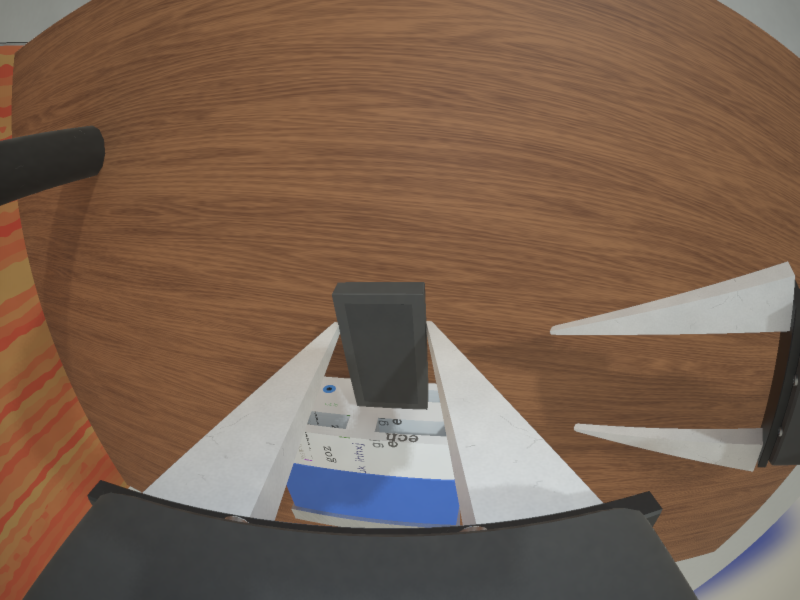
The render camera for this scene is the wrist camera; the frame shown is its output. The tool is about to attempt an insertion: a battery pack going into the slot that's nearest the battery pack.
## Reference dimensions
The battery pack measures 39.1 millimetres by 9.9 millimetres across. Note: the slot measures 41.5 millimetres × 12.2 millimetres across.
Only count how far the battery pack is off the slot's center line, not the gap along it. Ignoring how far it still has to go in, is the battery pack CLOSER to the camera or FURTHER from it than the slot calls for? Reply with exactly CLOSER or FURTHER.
FURTHER

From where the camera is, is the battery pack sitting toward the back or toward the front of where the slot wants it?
back

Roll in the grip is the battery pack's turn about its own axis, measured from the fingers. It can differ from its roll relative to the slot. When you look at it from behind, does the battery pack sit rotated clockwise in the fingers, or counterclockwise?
clockwise

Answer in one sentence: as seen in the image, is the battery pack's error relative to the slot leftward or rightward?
Its error is leftward.

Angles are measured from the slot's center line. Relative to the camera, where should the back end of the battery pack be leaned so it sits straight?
Away from the camera

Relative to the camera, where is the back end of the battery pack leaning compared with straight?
Toward the camera

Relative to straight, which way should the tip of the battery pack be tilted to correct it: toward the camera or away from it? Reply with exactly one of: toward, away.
toward

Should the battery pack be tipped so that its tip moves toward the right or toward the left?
Its tip should move toward the left.

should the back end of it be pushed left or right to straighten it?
right

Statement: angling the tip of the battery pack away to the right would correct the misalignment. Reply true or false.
false
